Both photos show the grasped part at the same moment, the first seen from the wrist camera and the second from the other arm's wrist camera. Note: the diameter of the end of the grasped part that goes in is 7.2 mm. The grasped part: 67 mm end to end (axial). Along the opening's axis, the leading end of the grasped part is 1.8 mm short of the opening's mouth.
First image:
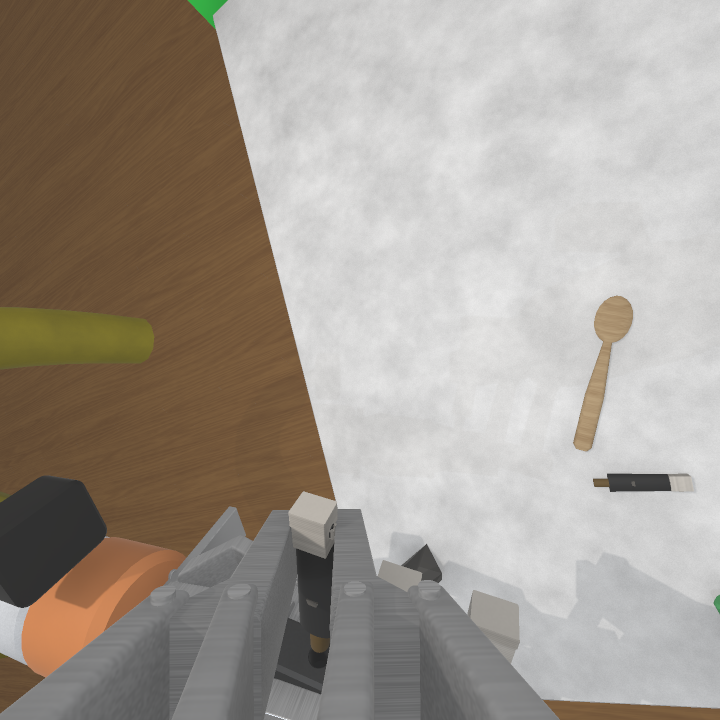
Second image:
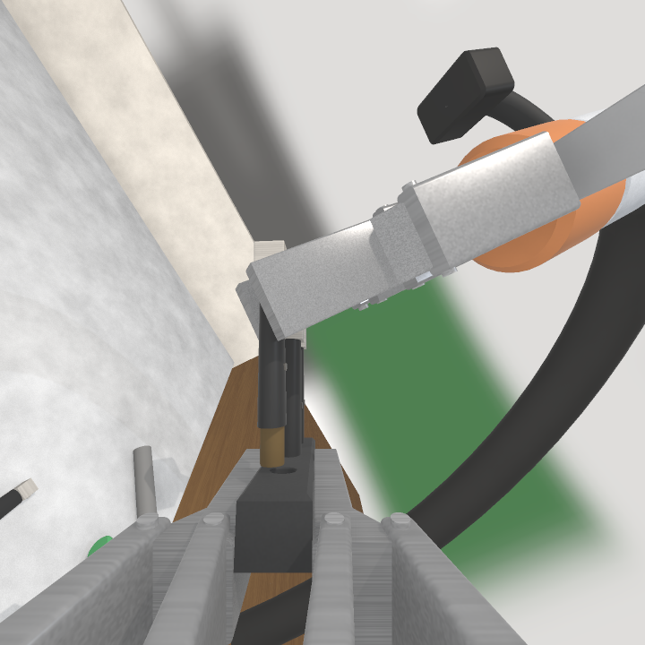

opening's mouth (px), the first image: (319, 655)
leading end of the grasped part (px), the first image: (320, 642)
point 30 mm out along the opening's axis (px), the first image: (317, 604)
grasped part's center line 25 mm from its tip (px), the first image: (318, 598)
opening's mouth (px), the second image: (283, 470)
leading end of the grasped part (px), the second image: (272, 464)
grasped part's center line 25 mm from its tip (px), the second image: (272, 378)
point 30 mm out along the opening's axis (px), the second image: (285, 368)
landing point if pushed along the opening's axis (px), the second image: (272, 471)
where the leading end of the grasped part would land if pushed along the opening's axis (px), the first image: (320, 645)
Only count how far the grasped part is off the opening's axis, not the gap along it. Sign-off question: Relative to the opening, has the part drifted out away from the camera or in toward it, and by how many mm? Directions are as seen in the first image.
Out away from the camera, 3.3 mm
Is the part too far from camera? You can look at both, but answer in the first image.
Yes
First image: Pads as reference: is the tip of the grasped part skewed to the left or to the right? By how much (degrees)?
0°
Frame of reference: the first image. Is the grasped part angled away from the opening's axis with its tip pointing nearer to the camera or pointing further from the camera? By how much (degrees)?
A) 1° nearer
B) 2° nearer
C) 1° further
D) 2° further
B
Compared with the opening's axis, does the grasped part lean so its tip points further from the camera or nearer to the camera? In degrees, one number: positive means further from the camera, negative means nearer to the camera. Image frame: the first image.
-2
